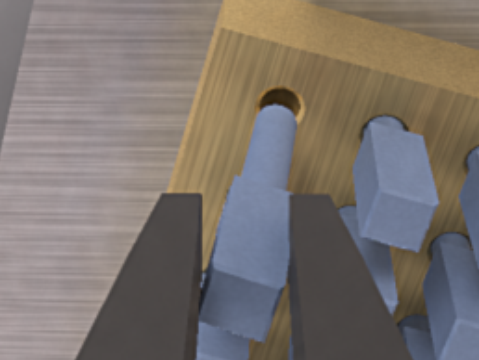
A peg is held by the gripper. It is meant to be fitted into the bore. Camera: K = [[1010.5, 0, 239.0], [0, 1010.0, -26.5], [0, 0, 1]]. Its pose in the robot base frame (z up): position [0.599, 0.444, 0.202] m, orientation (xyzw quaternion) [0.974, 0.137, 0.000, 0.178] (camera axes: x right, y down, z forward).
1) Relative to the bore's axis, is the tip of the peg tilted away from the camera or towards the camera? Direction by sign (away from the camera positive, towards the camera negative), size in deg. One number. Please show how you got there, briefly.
Tip at (276, 123)
30 mm back along its center line: (252, 234)
If it were straight, that would be at (272, 235)
The difference has a component of 0.3 px away from the camera
At about 6.49 px/mm, that's 0.3 / 6.49 = 0.0 mm
Its rear end leans asin(0.0 / 30) = 0° that way
Answer: 0
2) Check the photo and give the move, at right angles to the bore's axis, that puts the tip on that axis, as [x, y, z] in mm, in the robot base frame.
[0.8, -0.9, 0.0]
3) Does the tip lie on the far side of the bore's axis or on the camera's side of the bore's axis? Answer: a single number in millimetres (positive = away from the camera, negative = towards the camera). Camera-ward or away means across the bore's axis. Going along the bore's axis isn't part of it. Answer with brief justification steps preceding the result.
Tip at (276, 123), bore at (279, 108)
Gap along the axis ≈ 7.3 mm
Pushed straight in, it lands at (276, 102)
Its miss has a component of 5.9 px towards the camera
Scale that way ≈ 5.4 px/mm
Offset = 5.9 / 5.4 = 1.1 mm
Answer: -1.1
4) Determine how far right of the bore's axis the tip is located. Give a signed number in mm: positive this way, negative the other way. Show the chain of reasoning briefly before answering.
Tip at (276, 123), bore at (279, 108)
Gap along the axis ≈ 7.3 mm
Pushed straight in, it lands at (276, 102)
Its miss has a component of 3.2 px left
Scale that way ≈ 6.06 px/mm
Offset = 3.2 / 6.06 = 0.5 mm
Answer: -0.5
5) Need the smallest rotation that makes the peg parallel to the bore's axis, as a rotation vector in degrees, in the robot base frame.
[-1, 5, 0]
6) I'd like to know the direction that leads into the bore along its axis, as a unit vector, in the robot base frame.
[0.00, 0.00, -1.00]
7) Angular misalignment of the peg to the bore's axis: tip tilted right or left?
Right
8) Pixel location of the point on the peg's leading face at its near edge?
(276, 105)
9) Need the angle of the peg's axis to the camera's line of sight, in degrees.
29
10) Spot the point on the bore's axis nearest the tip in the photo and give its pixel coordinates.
(279, 130)
